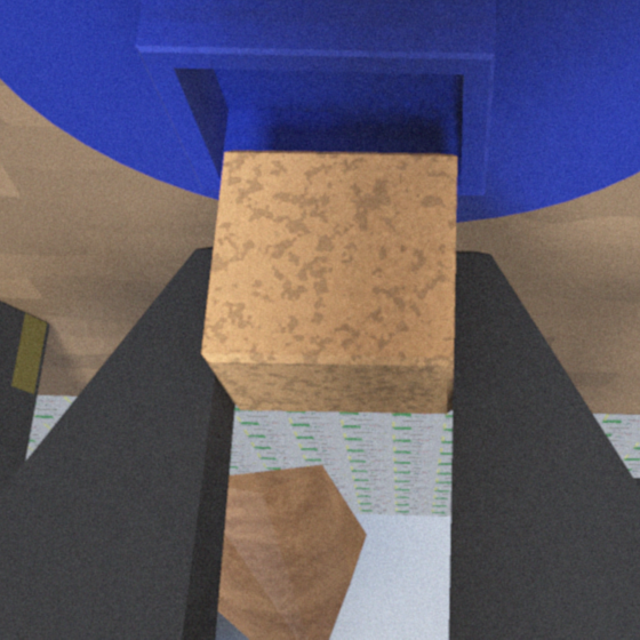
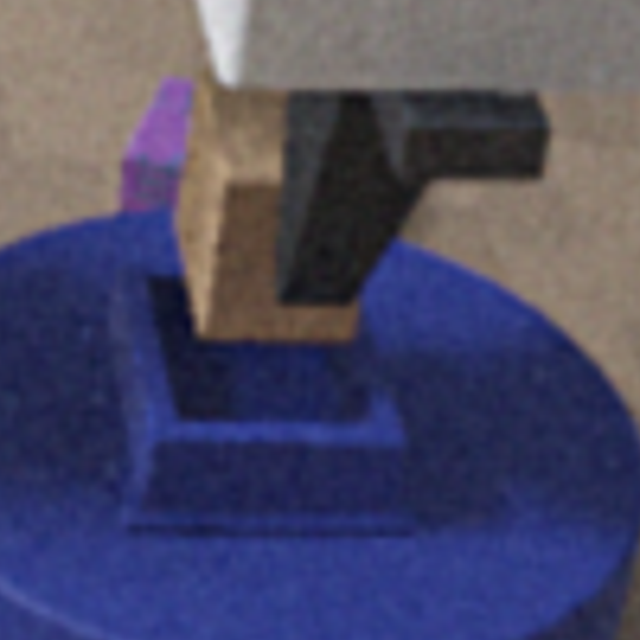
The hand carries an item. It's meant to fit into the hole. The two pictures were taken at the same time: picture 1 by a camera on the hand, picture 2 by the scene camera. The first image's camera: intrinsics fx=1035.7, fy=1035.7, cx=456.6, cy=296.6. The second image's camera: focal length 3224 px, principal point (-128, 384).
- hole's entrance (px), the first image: (330, 132)
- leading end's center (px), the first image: (348, 190)
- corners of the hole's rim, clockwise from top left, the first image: (173, 67), (463, 74), (460, 185), (220, 179)
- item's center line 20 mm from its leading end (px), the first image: (336, 386)
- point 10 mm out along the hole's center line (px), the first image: (323, 221)
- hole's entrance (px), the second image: (257, 348)
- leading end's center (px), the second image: (261, 286)
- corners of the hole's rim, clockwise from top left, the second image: (144, 276), (333, 278), (377, 424), (176, 422)
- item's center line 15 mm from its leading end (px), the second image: (279, 166)
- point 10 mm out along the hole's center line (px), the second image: (269, 271)
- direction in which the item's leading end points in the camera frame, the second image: [-0.05, 0.80, 0.59]
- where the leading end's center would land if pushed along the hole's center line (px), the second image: (253, 336)
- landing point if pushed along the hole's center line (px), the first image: (352, 132)
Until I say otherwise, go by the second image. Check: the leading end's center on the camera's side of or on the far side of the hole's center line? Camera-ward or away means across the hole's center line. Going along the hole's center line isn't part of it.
far side
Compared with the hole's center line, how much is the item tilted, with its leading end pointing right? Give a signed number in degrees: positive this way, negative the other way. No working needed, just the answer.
0
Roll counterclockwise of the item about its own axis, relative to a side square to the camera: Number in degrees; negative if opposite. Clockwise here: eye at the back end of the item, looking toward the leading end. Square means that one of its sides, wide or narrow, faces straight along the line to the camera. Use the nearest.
14
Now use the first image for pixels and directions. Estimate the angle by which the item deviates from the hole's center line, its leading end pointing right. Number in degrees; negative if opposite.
0
